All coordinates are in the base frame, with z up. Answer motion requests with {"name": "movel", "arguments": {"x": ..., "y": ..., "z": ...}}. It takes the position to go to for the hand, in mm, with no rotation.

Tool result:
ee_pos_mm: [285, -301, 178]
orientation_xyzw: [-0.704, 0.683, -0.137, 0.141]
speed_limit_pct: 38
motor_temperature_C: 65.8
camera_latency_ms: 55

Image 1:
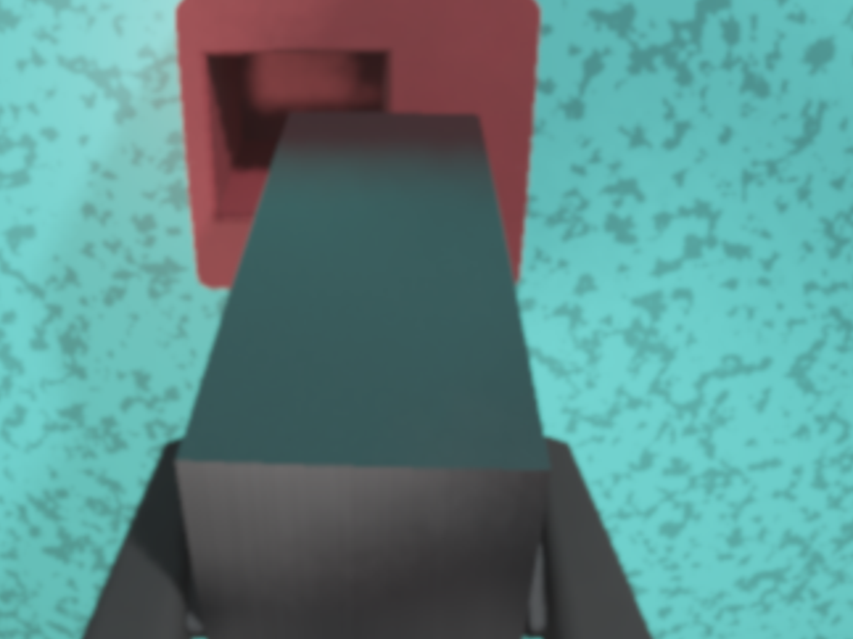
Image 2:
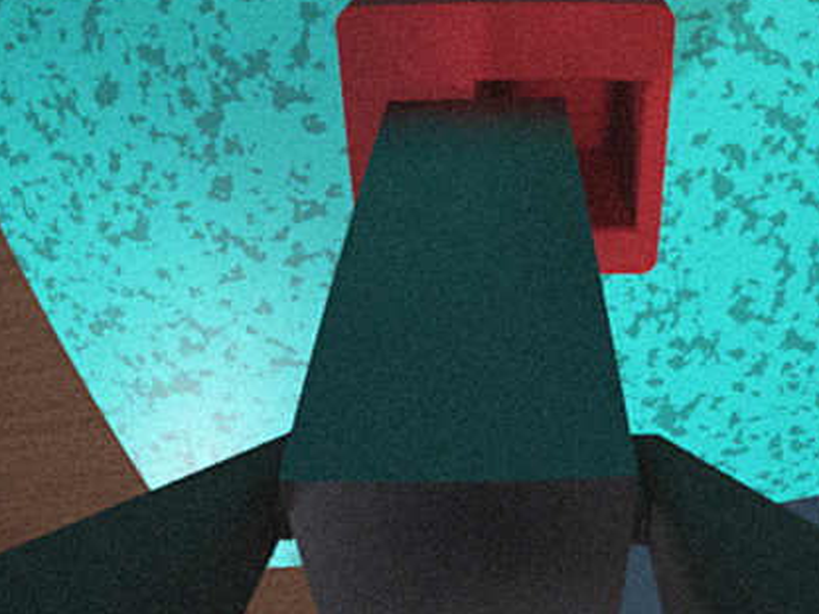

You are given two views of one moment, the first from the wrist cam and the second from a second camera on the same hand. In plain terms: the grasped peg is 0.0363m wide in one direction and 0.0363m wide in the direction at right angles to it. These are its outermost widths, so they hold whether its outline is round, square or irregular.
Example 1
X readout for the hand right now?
285

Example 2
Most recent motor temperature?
65.8 C
